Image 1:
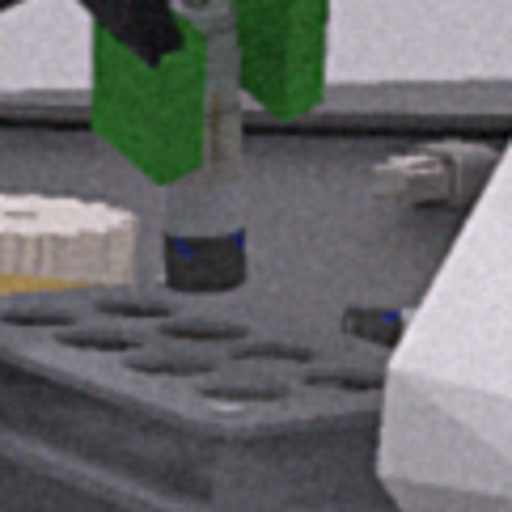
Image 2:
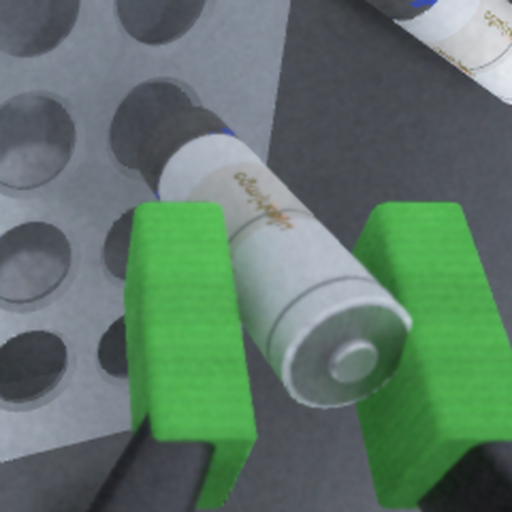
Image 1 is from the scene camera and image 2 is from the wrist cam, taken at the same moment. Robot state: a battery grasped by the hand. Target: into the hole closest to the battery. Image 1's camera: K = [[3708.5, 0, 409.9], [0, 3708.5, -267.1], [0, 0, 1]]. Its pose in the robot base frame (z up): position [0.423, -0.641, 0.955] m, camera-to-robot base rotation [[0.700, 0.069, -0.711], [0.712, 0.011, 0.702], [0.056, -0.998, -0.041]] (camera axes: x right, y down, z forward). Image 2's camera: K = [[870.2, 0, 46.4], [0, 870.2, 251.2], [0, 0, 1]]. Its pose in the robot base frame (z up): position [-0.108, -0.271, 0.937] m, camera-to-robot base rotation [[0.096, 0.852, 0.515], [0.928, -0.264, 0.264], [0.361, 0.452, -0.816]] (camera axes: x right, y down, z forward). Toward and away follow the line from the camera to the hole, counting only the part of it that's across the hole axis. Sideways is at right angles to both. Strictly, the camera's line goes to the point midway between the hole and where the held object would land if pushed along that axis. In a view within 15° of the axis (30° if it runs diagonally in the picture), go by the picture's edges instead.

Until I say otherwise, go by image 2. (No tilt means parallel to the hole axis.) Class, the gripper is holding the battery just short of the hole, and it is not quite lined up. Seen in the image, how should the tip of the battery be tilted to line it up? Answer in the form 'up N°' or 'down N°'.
down 8°
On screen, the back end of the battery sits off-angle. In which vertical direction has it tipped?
Down
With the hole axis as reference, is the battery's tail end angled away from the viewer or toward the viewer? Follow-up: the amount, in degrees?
Toward, 5 deg
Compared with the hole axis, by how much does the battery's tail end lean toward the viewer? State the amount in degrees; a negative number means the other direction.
+5
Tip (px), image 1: [206, 282]
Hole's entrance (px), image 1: [202, 330]
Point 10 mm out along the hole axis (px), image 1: [206, 272]
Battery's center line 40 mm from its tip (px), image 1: [196, 59]
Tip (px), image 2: [182, 149]
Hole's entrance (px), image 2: [155, 130]
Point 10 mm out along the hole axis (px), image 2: [187, 153]
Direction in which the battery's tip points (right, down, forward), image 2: [-0.21, -0.52, 0.83]
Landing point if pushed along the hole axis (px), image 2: [156, 131]
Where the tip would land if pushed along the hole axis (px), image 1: [203, 330]
